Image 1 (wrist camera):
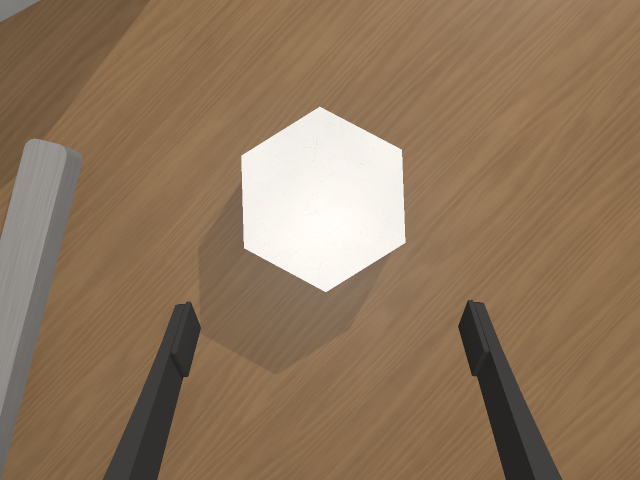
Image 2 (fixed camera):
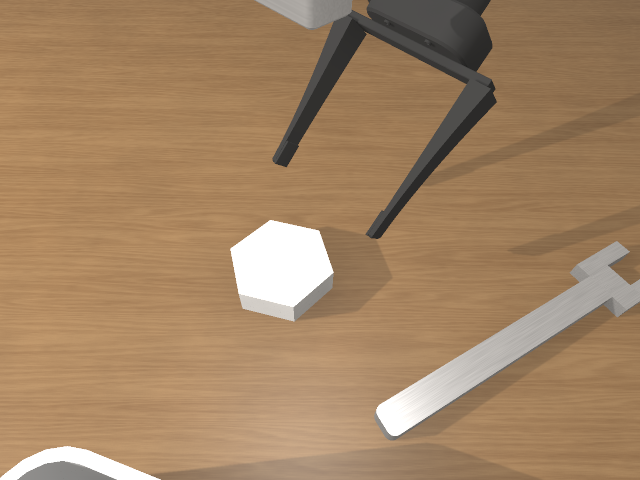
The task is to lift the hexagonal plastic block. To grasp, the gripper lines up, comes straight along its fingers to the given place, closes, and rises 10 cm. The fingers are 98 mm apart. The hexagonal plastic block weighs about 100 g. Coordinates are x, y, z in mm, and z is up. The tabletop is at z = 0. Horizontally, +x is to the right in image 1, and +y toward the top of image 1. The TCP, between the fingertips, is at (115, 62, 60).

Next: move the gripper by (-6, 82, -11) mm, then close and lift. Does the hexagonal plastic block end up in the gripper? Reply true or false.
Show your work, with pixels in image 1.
Open fingertips: (192, 106) and (437, 102)
Their height above the table: 49 mm
Way in: clear.
Between the pads: nothing. They close 28 mm to the side of it.
Answer: false

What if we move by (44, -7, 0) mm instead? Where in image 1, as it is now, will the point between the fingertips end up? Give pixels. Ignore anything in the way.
(448, 334)

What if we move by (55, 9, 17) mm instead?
(498, 295)

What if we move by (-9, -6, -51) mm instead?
(310, 308)

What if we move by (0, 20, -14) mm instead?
(328, 257)

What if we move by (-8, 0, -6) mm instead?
(308, 311)

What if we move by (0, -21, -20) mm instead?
(328, 357)

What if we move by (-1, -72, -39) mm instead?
(325, 456)

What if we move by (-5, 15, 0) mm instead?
(316, 272)
